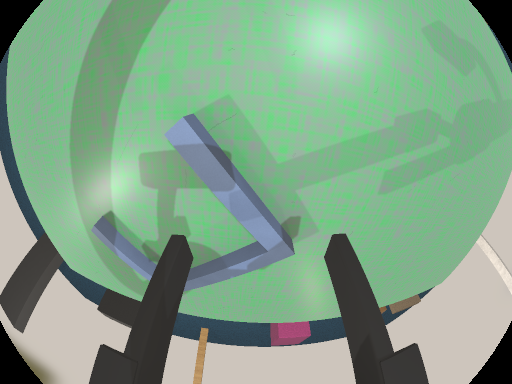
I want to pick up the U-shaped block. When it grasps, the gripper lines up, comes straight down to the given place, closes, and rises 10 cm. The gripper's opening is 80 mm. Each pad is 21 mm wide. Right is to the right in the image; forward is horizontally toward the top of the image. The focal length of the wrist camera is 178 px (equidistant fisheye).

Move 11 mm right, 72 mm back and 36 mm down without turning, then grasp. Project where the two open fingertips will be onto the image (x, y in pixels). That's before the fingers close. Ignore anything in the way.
[228, 269] and [308, 267]

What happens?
A finger hits the U-shaped block on the way in.

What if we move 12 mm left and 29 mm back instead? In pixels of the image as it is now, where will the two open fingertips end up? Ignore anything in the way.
[184, 273] and [299, 275]
